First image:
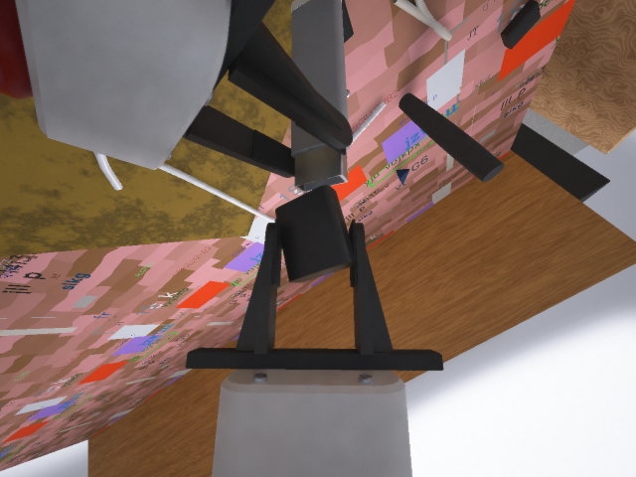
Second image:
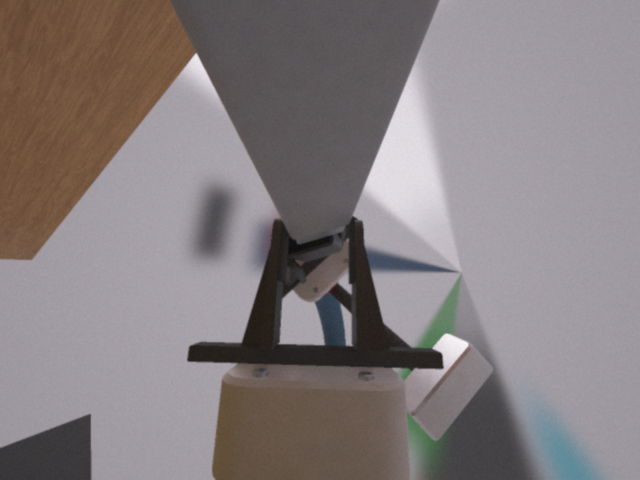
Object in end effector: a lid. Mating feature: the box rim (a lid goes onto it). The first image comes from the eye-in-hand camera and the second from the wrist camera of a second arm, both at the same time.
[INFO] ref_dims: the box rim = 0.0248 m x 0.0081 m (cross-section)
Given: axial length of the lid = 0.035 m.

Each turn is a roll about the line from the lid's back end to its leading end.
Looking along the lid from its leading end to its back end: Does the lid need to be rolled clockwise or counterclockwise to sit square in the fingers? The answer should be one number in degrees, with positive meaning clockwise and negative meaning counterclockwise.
-28.5
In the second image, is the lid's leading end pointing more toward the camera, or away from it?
Toward
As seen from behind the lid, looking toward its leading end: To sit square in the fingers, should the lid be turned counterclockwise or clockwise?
Clockwise
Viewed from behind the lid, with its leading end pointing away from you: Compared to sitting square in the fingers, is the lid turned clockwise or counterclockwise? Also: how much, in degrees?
Counterclockwise, 28.5°
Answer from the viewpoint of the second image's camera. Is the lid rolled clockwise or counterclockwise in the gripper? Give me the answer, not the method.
Clockwise
